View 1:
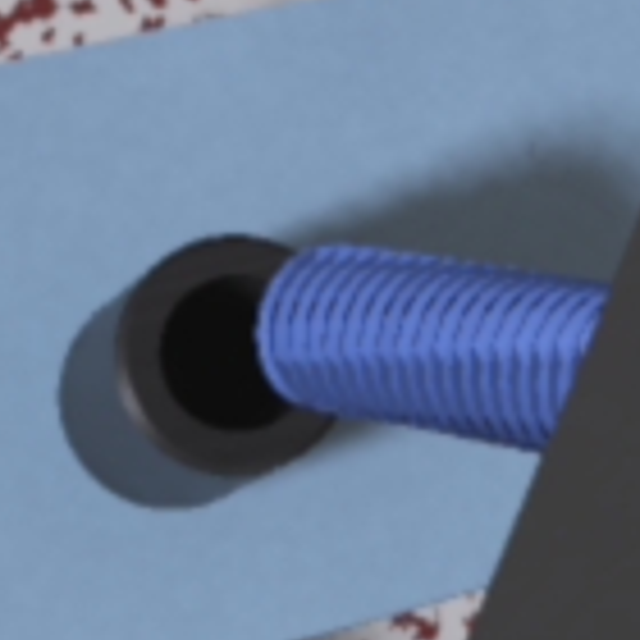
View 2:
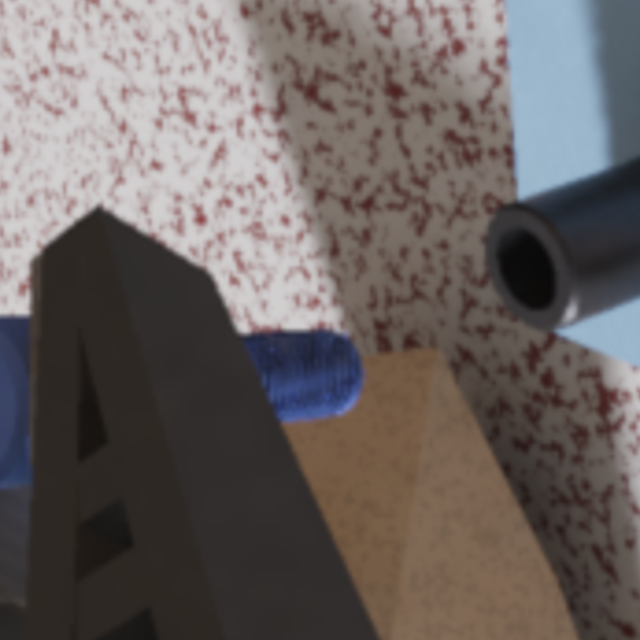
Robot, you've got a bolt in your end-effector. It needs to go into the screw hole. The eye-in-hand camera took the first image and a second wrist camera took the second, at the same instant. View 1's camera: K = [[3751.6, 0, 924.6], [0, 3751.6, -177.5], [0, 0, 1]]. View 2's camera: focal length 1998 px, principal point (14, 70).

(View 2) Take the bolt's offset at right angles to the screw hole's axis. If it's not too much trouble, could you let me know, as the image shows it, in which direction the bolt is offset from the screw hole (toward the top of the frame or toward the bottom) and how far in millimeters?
Toward the bottom of the frame, 1.8 mm

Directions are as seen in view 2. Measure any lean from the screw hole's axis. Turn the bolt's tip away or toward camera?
toward

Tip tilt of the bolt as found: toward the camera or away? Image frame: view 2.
As found, the tip is tilted 28° away from the camera.

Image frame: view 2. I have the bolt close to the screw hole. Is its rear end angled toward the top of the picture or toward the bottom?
Top
